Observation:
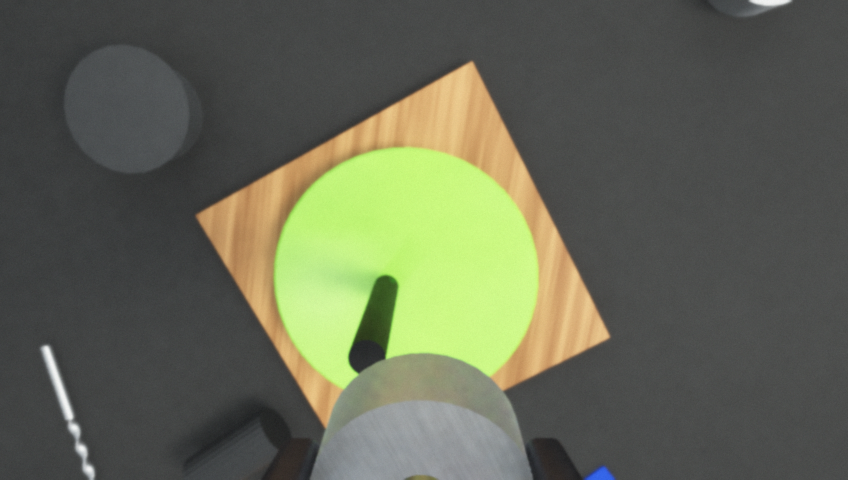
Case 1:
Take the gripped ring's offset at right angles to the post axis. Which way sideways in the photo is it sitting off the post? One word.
right
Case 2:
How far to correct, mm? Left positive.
11.7 mm
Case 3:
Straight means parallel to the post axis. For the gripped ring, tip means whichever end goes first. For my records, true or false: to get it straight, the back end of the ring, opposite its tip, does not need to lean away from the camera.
True
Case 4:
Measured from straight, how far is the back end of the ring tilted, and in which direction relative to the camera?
4°, away from the camera
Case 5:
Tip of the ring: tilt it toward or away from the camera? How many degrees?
Away, 4°
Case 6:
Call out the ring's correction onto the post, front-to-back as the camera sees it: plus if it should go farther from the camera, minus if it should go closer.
-1.0 mm
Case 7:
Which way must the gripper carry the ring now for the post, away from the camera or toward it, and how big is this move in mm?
Toward the camera, 1.0 mm.
